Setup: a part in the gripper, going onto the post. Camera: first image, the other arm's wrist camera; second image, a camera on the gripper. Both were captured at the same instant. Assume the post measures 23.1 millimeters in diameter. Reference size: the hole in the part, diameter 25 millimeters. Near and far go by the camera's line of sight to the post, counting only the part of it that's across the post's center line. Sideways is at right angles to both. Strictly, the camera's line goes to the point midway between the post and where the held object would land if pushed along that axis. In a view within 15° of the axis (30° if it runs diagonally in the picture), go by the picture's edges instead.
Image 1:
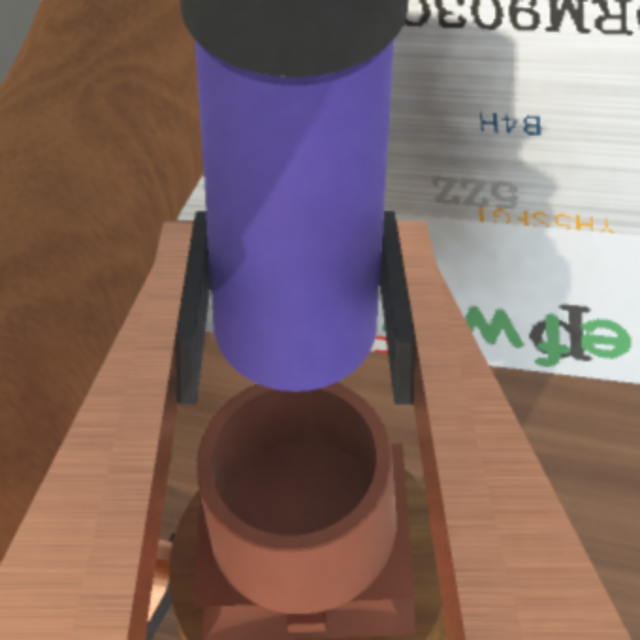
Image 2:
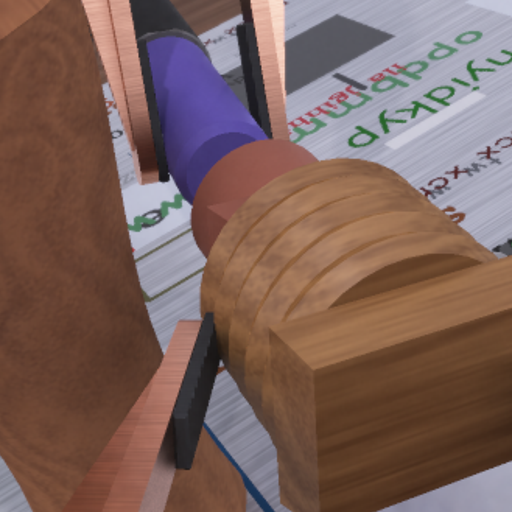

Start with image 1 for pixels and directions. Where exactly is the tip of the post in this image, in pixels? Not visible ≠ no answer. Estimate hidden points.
(295, 328)

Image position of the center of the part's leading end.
(293, 457)

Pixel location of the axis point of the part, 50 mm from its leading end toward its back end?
(316, 621)

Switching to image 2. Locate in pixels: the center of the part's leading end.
(260, 206)

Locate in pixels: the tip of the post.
(228, 171)

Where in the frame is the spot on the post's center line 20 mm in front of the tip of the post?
(255, 213)

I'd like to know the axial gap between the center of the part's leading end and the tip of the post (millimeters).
25.4 mm

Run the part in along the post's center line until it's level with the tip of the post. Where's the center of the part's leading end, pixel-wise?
(225, 153)

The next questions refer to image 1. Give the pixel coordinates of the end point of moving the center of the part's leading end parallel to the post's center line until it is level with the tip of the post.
(293, 355)

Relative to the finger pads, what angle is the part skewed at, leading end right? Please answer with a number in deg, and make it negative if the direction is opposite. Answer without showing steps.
-27

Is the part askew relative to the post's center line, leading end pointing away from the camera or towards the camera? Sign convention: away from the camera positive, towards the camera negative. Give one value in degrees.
+1

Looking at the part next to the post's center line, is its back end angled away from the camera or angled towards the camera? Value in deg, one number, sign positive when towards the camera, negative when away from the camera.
+1

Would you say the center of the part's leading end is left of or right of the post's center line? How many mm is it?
left, 0.3 mm

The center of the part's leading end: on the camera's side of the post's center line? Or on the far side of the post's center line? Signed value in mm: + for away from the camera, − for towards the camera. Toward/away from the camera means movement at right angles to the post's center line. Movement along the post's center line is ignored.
-4.5

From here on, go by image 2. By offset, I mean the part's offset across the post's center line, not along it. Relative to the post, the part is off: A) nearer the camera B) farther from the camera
A

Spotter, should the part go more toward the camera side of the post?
No
